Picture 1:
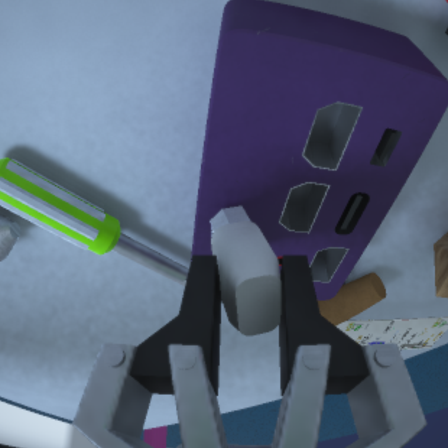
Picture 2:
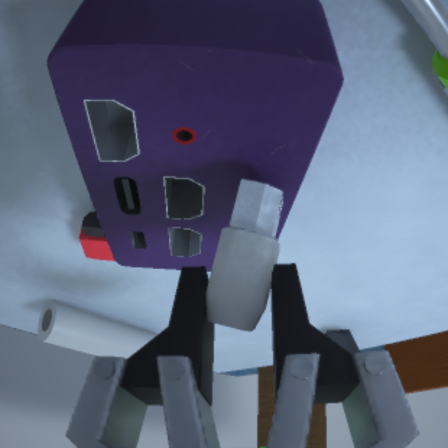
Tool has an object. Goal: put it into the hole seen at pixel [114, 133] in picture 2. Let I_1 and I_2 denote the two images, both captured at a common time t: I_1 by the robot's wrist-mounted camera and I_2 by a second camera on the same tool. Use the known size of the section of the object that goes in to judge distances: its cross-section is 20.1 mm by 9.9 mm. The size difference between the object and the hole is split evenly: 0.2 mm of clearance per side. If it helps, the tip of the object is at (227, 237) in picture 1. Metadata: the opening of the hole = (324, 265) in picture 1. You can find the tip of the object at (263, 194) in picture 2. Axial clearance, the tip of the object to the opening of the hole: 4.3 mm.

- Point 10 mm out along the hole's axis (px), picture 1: (328, 288)
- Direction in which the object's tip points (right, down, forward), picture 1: [-0.26, -0.52, 0.81]
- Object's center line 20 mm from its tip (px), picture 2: (245, 269)
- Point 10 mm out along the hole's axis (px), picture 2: (105, 166)
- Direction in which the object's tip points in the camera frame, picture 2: [0.24, -0.97, 0.09]
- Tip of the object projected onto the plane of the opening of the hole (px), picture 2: (263, 181)
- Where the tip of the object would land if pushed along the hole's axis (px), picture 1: (228, 226)
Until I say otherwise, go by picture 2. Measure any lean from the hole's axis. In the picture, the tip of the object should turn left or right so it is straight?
left
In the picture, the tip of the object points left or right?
right
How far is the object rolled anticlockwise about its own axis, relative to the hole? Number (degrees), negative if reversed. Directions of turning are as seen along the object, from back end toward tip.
10
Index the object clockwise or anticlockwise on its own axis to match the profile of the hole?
Clockwise
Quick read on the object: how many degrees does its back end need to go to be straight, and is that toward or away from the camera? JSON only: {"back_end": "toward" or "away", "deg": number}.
{"back_end": "toward", "deg": 21}
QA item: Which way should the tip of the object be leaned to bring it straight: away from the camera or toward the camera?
The tip should be leaned 21° away from the camera.
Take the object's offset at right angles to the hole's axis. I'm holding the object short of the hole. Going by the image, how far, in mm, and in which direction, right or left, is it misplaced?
38.3 mm, right
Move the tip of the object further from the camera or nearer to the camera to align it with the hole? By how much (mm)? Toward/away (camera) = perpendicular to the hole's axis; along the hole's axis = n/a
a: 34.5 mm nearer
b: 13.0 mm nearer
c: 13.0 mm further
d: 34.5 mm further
b
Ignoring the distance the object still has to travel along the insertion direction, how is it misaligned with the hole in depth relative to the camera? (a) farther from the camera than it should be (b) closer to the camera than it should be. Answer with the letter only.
a
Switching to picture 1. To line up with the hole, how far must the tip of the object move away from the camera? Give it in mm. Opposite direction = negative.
25.4
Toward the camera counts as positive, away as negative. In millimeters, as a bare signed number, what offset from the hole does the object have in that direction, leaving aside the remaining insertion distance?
25.4
